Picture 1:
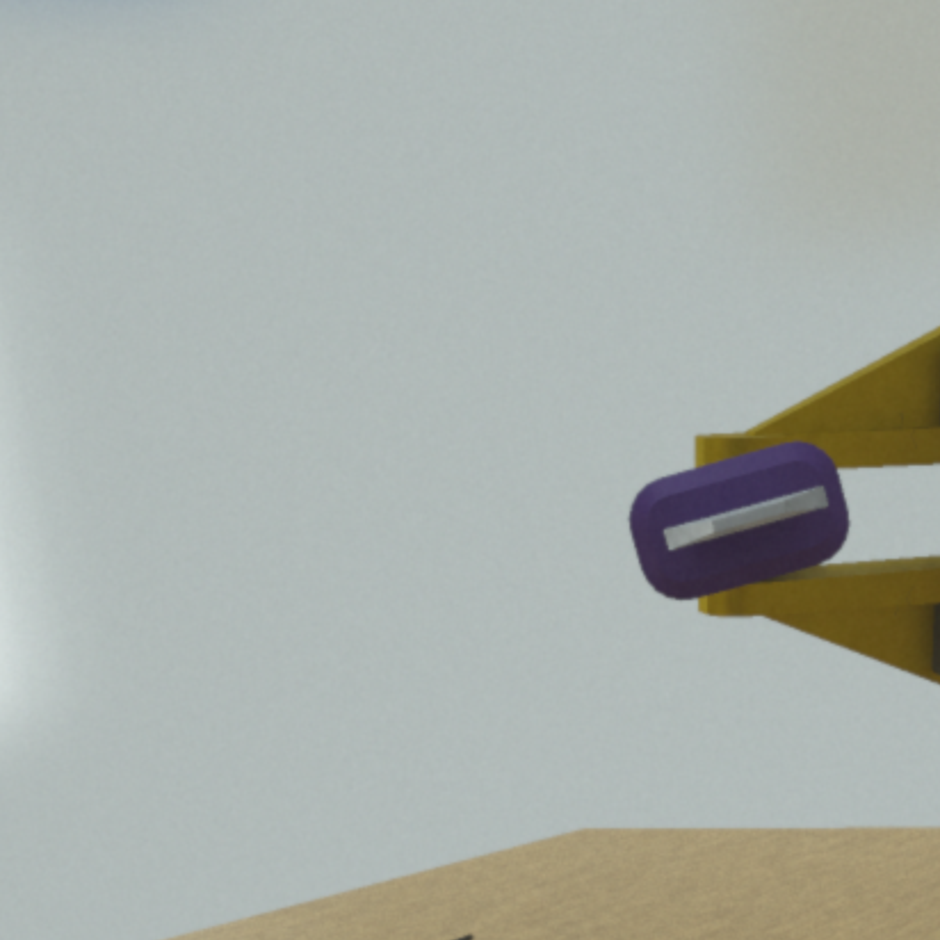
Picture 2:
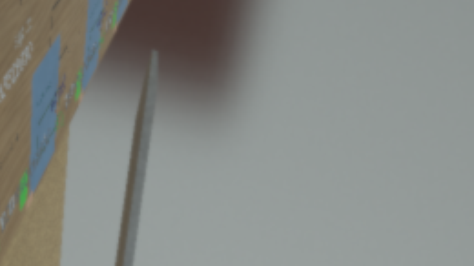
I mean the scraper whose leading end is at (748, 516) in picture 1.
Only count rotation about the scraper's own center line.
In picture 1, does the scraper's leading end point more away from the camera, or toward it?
Toward
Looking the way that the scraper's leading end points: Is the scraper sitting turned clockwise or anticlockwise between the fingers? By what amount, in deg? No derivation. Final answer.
15° clockwise
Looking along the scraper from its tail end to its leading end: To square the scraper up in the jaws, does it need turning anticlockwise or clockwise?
Anticlockwise
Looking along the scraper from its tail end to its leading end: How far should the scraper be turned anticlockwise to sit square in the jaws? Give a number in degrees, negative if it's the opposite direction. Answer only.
15
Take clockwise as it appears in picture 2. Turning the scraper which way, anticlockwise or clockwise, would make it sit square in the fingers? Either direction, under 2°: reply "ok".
Anticlockwise
